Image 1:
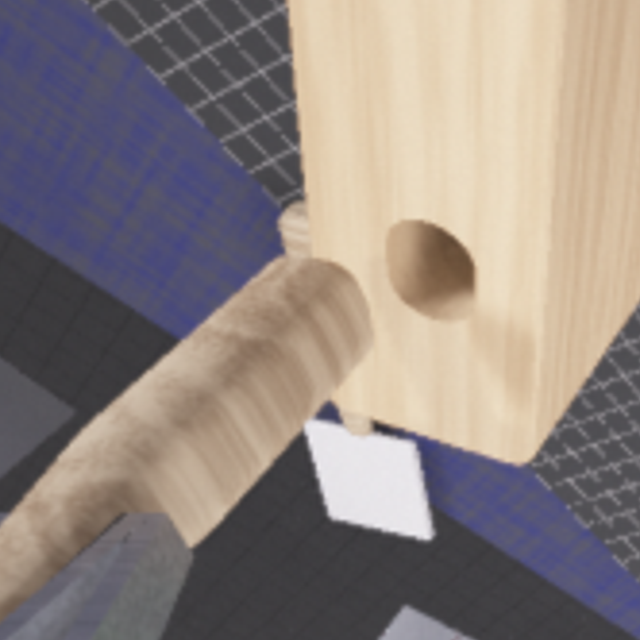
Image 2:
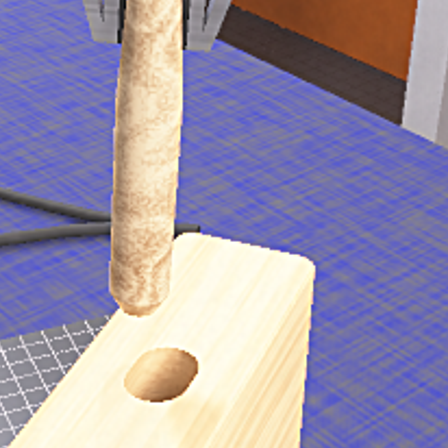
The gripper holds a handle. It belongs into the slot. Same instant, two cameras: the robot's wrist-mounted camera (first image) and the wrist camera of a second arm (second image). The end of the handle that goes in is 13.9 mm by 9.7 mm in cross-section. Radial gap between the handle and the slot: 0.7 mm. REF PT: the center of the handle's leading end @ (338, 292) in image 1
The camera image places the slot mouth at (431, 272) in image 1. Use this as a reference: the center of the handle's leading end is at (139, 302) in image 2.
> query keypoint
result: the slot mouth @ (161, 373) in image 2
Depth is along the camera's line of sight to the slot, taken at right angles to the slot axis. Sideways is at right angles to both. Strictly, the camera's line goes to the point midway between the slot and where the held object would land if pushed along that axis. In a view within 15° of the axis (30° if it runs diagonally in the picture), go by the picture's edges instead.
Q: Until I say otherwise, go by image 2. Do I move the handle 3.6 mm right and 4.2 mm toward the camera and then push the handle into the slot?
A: No. Tilt the handle's back end 4° left, pivoting on its leading end. Twist it 22° clockwise, as seen from its back end. Then make that move, and slide it straight in.
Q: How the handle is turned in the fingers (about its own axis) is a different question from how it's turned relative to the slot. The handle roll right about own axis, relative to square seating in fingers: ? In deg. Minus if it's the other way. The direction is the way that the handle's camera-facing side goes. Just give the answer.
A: 0
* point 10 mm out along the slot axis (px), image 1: (391, 314)
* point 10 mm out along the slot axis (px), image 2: (161, 325)
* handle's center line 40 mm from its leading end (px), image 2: (150, 71)
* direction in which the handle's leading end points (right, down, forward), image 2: [-0.08, 0.79, 0.60]
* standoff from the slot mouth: 11.7 mm
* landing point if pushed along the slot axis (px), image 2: (140, 359)
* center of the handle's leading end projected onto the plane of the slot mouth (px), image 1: (389, 243)
